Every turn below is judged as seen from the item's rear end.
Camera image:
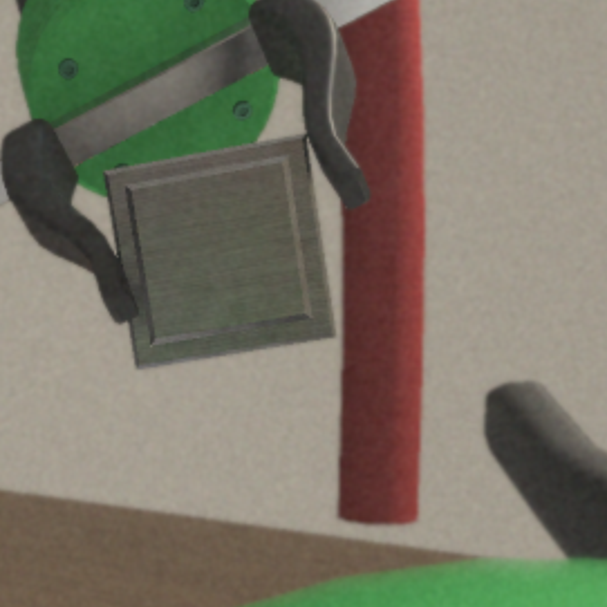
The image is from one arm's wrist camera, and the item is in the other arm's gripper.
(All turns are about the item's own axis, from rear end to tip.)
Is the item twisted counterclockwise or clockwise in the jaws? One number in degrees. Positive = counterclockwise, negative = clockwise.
17
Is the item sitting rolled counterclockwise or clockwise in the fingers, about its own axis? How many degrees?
counterclockwise, 17 deg
